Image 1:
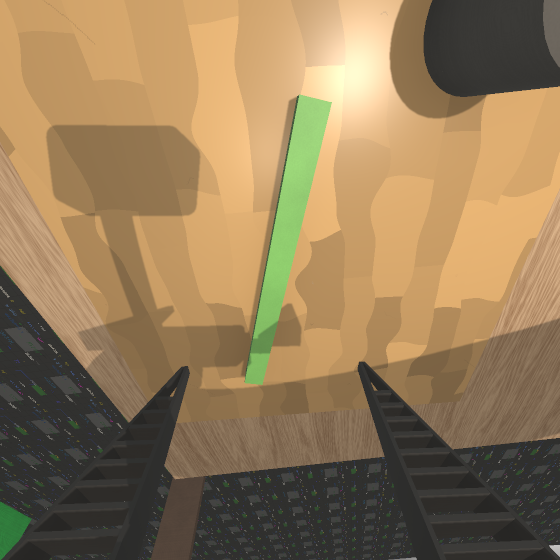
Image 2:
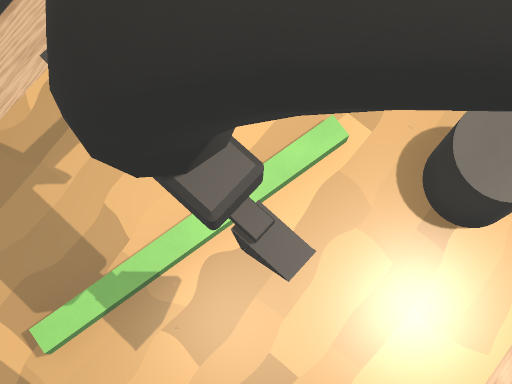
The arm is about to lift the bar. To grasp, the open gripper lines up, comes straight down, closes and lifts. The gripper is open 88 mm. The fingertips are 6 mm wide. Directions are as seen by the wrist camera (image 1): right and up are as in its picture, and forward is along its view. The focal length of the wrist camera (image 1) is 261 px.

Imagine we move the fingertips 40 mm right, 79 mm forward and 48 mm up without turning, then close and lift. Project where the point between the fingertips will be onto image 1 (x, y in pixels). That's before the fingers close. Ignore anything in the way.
(324, 277)

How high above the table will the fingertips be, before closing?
9 mm

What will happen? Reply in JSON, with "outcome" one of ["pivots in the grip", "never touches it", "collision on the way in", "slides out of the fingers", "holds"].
{"outcome": "collision on the way in"}

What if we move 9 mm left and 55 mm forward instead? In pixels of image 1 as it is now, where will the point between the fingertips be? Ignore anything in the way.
(263, 342)

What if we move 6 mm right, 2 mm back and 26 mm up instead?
(286, 318)

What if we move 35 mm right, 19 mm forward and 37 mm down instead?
(334, 419)

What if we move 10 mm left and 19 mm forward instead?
(257, 356)
